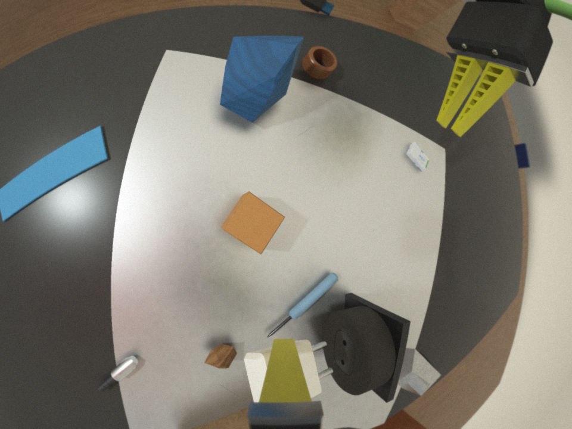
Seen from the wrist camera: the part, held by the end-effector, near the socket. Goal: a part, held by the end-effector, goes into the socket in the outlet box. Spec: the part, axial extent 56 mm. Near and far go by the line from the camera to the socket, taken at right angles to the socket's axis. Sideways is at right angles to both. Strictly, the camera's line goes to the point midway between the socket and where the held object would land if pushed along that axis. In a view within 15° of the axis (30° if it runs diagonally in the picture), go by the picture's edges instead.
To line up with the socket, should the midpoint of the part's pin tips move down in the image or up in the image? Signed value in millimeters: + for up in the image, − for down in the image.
0.0

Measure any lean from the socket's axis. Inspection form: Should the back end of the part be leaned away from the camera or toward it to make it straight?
The back end should be leaned 22° away from the camera.

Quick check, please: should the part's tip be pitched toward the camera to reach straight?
Yes

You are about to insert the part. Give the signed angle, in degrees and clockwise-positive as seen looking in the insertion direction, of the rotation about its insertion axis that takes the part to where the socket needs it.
+28°

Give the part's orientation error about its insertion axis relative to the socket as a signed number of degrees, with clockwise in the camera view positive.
-28°

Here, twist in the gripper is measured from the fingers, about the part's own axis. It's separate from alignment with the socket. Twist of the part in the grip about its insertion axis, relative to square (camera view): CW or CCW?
CCW

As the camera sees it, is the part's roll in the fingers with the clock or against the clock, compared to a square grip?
against the clock

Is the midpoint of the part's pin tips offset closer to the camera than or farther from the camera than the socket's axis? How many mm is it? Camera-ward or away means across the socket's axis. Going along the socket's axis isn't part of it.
closer, 24.3 mm

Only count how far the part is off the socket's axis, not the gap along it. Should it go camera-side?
No.

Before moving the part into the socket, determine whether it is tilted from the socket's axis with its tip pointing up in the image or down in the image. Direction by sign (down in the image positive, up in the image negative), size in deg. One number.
-7

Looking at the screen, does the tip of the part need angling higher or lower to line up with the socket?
Lower
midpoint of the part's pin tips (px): (327, 357)
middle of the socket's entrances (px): (343, 352)
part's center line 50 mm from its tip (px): (265, 382)
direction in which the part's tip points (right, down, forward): [0.75, 0.12, 0.65]
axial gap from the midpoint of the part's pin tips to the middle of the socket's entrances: 24.8 mm
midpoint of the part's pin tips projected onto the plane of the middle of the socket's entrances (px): (359, 347)
